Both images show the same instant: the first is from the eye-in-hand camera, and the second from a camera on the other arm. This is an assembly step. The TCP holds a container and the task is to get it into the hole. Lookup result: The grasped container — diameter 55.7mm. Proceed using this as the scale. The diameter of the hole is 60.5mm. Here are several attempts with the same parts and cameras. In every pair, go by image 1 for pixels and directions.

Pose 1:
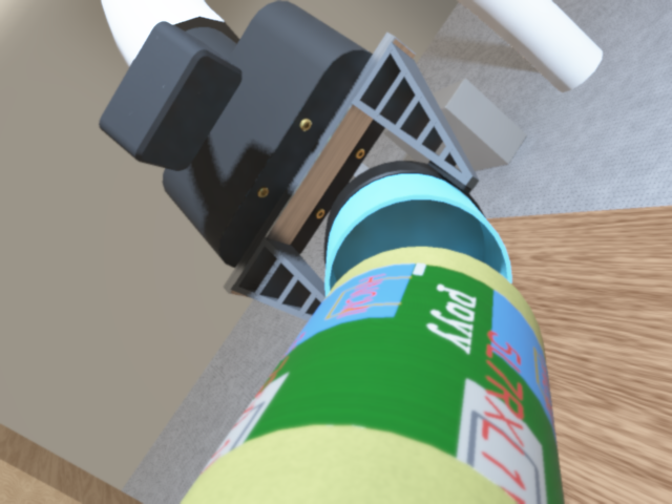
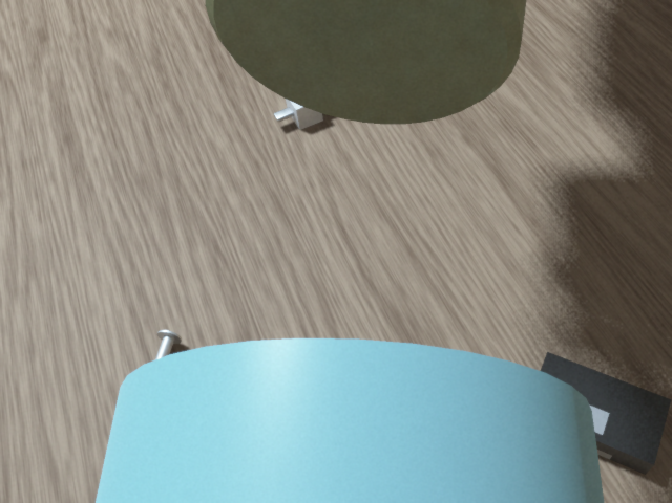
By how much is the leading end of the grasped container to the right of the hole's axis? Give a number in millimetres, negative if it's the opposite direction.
-3.4
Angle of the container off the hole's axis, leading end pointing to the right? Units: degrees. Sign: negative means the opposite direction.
13
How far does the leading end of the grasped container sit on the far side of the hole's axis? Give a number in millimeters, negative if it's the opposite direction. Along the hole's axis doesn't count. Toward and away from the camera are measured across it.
-7.1
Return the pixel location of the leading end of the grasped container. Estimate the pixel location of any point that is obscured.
(425, 353)
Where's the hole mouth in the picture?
(418, 286)
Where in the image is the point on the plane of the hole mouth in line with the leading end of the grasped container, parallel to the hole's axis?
(402, 270)
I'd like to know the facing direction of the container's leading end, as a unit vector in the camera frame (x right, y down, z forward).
[0.24, -0.29, 0.93]

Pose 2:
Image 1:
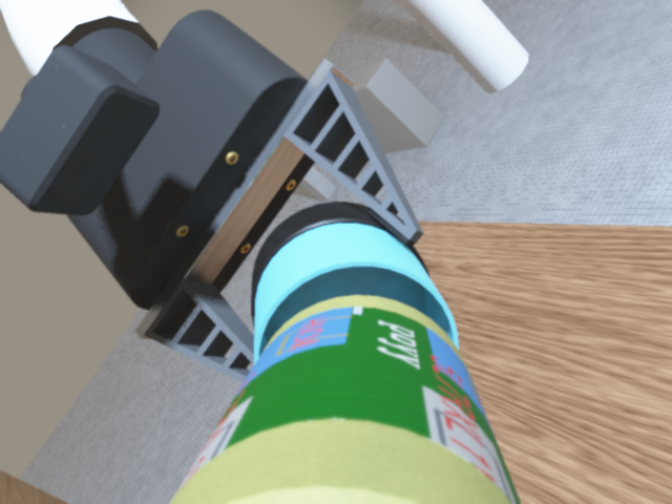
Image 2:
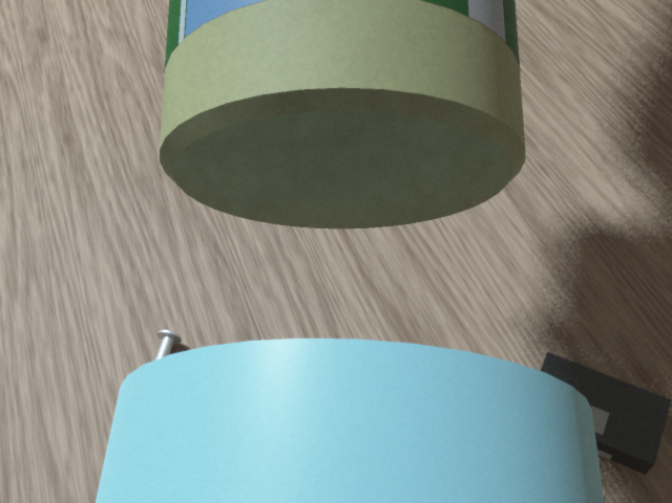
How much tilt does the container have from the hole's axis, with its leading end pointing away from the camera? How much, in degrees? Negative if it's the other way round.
13
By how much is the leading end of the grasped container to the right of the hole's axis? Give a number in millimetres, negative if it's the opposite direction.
-2.2
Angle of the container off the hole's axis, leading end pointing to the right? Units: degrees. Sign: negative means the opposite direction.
7
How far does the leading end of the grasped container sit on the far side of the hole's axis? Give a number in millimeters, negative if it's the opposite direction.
-7.7
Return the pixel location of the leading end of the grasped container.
(361, 401)
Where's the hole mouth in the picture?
(357, 357)
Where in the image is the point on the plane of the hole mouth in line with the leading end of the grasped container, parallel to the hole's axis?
(345, 338)
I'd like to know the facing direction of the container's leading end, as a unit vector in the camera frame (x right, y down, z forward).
[0.07, -0.14, 0.99]

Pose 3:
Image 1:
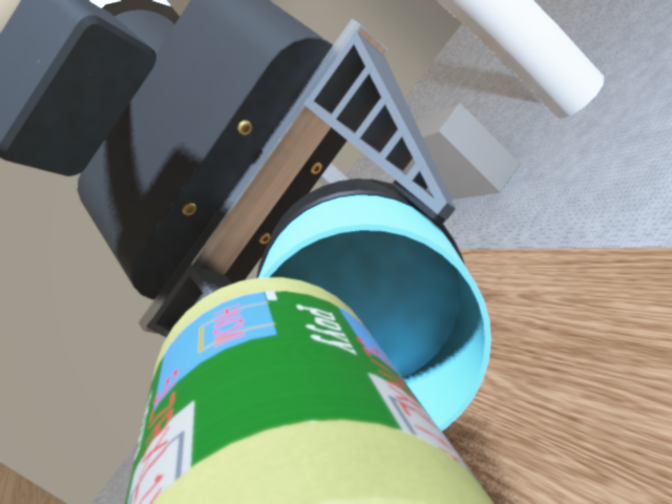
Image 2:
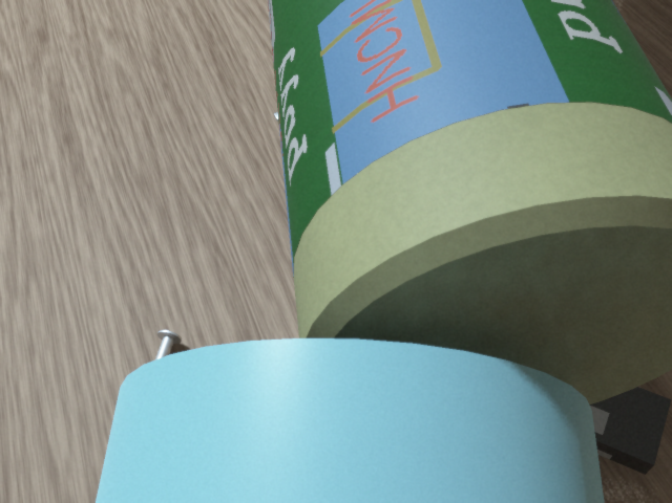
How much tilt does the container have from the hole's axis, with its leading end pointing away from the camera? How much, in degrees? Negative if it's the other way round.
5
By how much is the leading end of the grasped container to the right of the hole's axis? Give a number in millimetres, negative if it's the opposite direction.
-23.6
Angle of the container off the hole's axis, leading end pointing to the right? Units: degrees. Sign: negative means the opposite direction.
-11
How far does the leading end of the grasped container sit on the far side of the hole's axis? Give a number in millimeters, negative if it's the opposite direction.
10.0
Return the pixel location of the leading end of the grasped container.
(268, 383)
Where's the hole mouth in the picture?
(365, 345)
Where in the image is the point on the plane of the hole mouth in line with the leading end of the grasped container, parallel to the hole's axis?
(271, 373)
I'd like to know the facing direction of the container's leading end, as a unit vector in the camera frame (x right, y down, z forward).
[-0.18, -0.20, 0.96]

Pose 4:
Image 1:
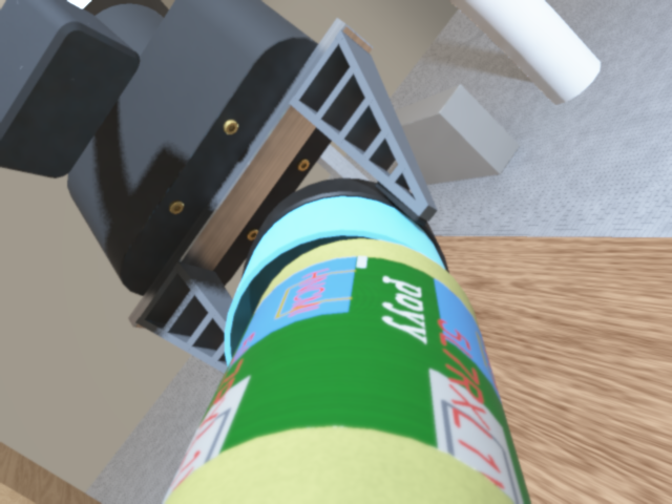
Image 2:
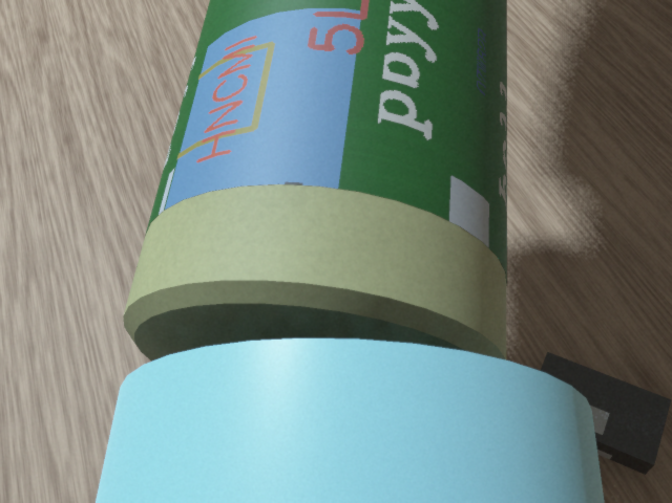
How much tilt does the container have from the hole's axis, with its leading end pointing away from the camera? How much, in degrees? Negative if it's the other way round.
-1
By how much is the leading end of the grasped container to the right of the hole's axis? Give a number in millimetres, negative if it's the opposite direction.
4.8
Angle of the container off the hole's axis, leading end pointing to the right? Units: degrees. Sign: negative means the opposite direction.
4
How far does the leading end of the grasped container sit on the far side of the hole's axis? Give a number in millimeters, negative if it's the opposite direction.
-4.1
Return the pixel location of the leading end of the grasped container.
(364, 344)
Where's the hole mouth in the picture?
(346, 347)
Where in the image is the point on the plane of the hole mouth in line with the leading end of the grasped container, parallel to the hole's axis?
(364, 332)
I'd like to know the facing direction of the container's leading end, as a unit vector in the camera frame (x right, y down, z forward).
[0.08, -0.32, 0.95]
